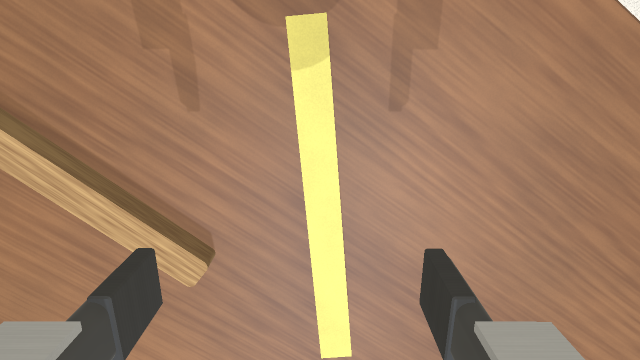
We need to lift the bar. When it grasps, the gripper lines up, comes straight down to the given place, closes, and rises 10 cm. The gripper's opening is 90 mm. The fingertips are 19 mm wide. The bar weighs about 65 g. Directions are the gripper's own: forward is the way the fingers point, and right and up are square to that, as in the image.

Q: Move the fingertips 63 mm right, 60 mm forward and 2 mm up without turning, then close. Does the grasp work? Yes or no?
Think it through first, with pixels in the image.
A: Open fingertips: (335, 206) and (514, 207)
Their height above the table: 16 mm
Way in: a finger hits the bar at (334, 192).
Answer: No
